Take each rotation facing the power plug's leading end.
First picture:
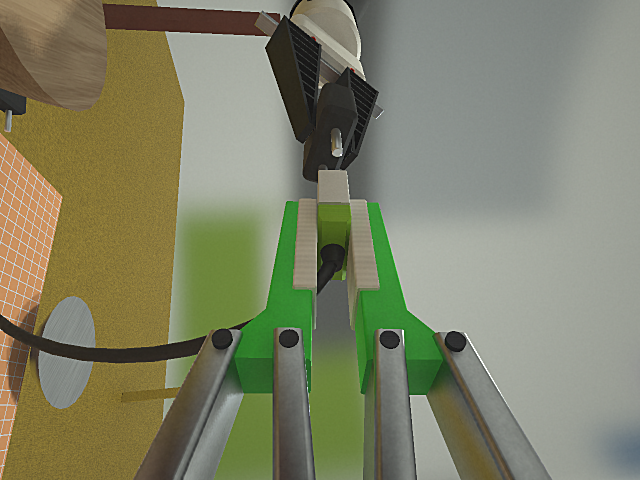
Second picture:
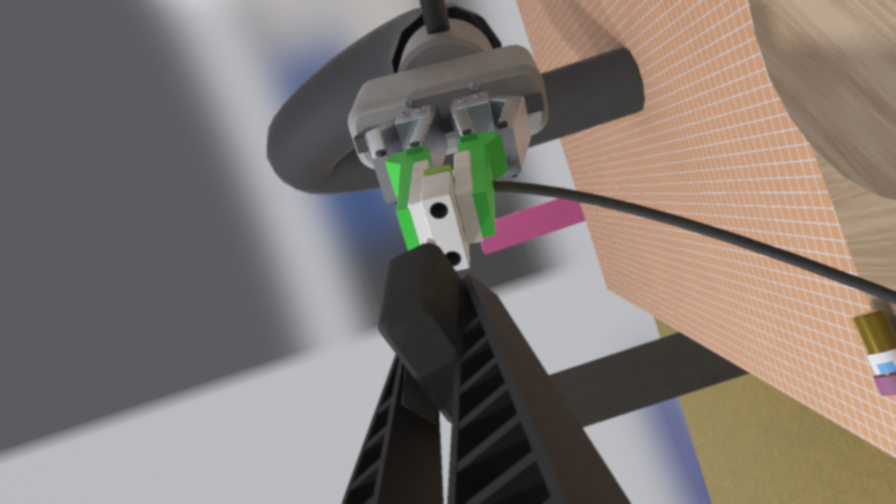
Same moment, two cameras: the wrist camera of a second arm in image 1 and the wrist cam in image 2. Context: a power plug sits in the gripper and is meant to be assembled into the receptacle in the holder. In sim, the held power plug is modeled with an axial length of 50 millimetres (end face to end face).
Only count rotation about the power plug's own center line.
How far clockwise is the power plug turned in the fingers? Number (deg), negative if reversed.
-20
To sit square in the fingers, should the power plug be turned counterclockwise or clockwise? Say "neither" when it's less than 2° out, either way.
clockwise
